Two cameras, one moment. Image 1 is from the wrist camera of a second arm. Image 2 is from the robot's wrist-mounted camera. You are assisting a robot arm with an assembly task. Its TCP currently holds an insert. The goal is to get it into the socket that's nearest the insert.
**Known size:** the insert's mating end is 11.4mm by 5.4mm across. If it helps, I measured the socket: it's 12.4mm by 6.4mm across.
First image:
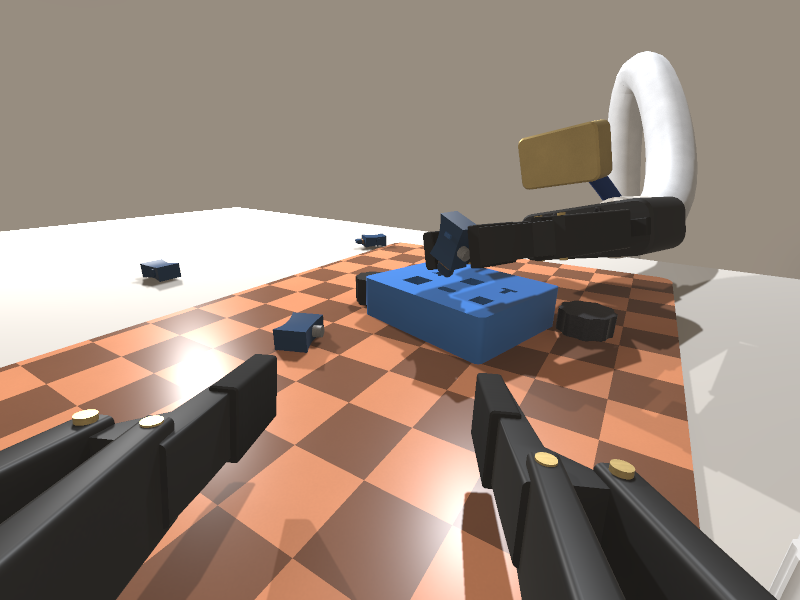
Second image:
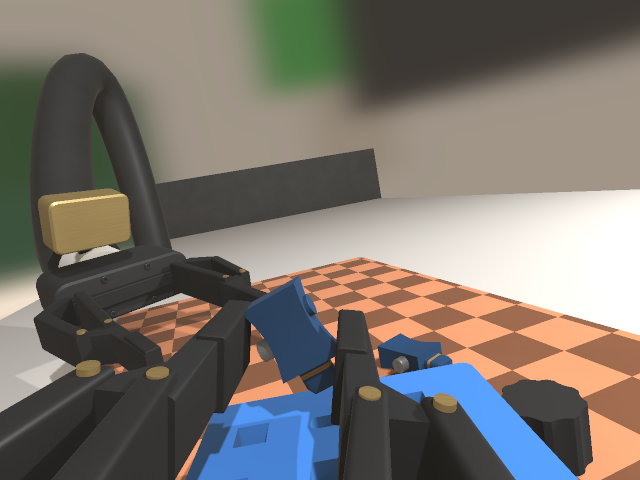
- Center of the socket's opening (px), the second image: (329, 420)
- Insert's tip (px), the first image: (443, 273)
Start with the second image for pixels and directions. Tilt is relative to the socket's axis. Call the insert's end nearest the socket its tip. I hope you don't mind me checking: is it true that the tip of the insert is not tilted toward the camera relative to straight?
No
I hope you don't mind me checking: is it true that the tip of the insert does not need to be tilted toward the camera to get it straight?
Yes
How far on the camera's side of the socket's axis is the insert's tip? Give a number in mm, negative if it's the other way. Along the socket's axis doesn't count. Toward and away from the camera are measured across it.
-2.4
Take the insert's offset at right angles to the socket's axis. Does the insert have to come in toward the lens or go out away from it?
in
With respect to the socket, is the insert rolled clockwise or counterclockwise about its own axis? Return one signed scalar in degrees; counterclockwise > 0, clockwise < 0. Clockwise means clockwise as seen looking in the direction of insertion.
-6
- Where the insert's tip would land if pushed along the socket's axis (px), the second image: (331, 415)
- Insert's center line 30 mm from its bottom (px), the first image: (457, 229)
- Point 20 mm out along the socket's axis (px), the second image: (318, 364)
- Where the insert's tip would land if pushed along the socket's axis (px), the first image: (443, 290)
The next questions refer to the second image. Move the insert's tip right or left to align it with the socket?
Left
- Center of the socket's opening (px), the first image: (447, 289)
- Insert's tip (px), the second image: (326, 386)
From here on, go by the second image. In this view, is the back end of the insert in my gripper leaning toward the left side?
Yes
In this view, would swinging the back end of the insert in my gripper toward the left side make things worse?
Yes
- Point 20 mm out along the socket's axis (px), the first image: (448, 258)
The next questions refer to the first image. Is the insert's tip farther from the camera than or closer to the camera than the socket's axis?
Closer
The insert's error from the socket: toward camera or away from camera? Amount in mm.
Toward camera, 1.2 mm.
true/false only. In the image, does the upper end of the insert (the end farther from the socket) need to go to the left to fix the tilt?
true
